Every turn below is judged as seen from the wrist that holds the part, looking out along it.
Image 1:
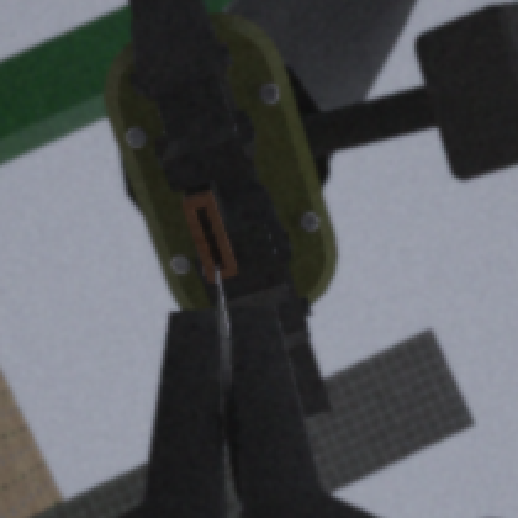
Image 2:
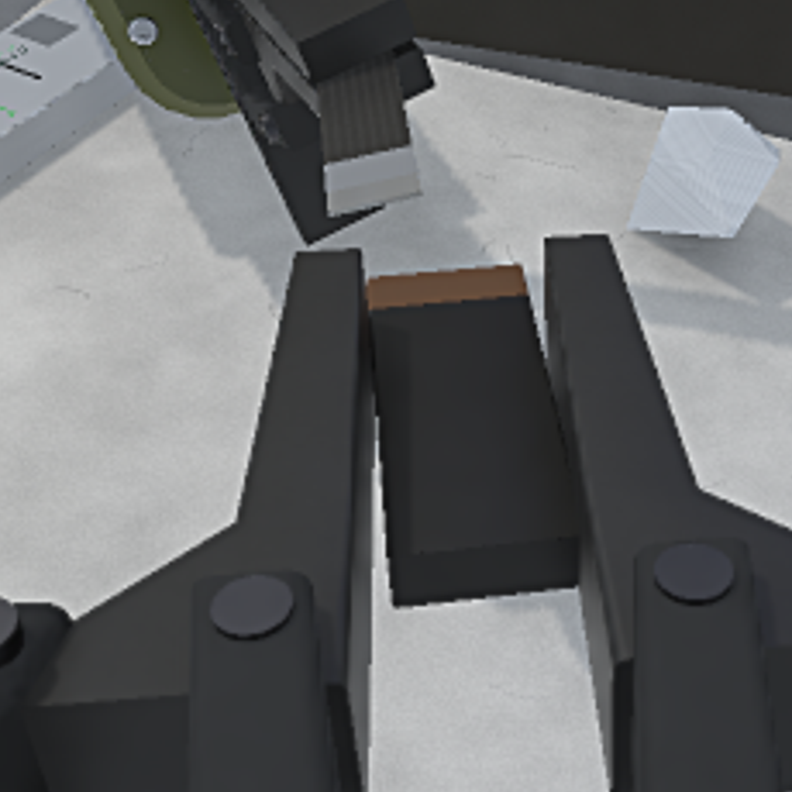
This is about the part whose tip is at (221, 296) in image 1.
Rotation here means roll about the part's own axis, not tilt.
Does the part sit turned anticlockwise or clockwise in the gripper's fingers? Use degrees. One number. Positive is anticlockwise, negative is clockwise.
7
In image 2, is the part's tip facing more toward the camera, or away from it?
toward
